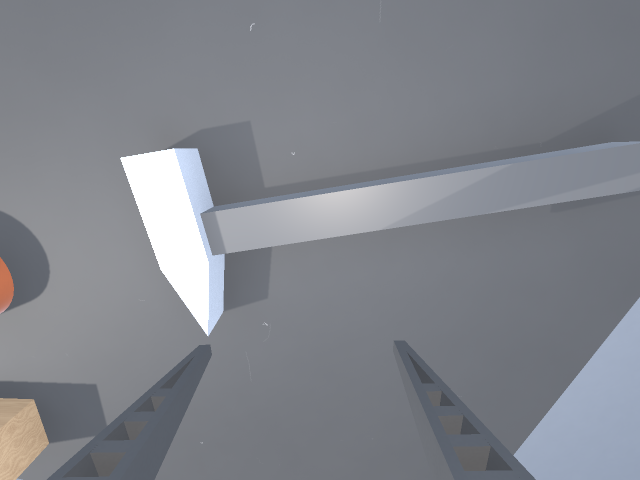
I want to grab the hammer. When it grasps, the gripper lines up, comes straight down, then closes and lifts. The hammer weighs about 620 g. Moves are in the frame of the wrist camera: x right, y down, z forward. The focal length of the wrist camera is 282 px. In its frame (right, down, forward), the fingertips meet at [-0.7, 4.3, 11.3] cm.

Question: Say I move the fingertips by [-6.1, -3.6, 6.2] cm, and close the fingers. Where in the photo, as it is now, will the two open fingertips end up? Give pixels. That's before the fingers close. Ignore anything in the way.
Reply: [151, 253] and [268, 250]

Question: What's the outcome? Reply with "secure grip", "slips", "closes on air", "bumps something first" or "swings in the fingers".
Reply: secure grip

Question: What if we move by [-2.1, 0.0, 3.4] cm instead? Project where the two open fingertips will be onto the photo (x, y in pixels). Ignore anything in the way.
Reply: [195, 324] and [335, 321]

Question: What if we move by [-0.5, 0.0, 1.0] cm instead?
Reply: [209, 340] and [376, 336]
